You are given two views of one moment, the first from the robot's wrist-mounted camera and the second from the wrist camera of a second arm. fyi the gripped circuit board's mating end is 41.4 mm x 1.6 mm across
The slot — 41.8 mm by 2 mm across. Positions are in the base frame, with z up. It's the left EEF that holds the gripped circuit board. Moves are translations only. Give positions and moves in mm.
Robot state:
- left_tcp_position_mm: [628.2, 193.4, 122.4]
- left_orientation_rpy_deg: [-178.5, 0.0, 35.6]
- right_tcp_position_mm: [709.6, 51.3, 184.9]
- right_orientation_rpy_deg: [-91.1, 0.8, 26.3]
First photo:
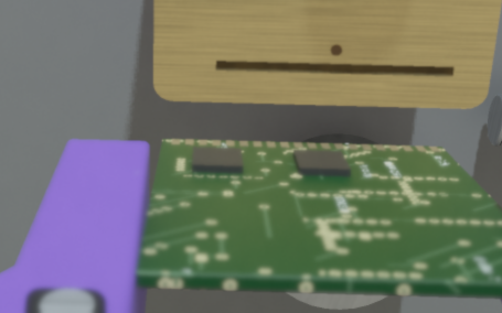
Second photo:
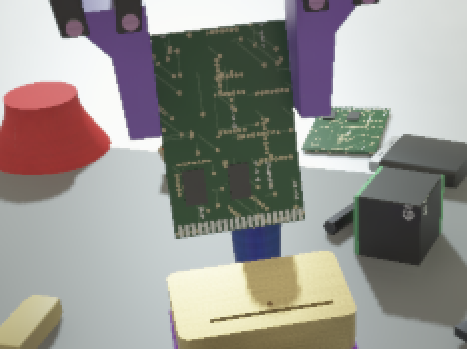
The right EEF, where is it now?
[709.6, 51.3, 184.9]
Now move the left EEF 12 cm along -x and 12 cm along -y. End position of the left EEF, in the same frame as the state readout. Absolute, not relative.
[508.2, 73.4, 122.4]
